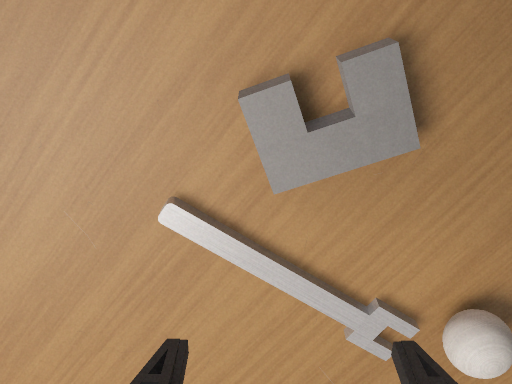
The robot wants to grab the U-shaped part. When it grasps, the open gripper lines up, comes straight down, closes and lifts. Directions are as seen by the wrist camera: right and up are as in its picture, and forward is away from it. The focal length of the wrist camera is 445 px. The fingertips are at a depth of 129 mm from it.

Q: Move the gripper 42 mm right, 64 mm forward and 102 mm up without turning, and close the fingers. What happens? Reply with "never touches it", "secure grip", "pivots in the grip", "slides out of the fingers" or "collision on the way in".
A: secure grip
